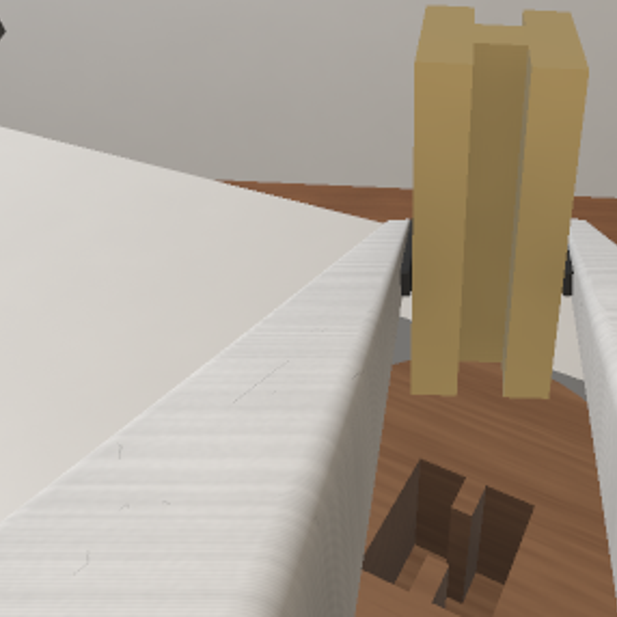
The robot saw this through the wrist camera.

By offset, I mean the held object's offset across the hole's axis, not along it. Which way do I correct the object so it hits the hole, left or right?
left
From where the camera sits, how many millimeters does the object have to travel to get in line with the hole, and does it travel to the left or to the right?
2 mm, to the left
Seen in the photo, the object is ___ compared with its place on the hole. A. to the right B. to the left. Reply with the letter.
A
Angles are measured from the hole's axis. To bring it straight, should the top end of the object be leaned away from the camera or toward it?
Lean it 2 degrees away from the camera.
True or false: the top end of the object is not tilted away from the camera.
True
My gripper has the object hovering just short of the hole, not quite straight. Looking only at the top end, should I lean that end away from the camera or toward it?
Away from the camera.
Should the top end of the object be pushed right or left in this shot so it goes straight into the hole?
Right.
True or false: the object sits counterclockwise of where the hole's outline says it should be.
True.
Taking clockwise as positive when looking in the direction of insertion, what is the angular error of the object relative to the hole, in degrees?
-22°
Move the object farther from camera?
No
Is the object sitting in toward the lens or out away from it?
out
